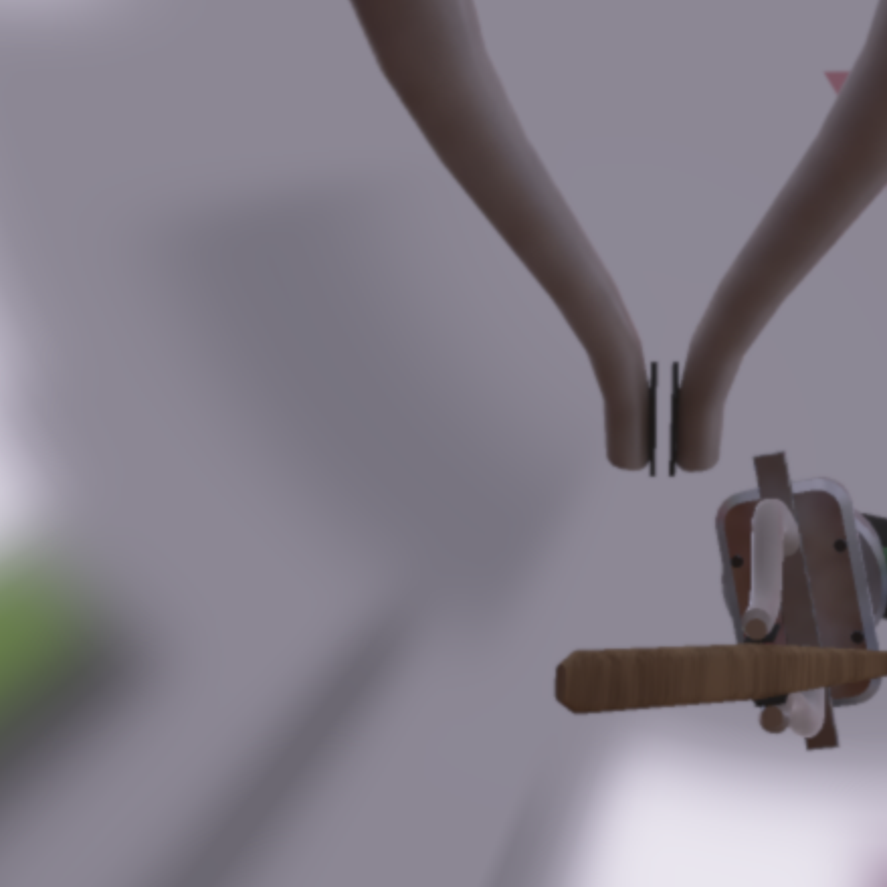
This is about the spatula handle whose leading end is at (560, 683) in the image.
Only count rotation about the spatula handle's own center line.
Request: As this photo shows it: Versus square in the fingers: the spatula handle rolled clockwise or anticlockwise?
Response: clockwise
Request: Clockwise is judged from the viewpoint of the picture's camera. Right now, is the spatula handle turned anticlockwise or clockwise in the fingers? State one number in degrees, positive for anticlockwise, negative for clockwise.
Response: -7
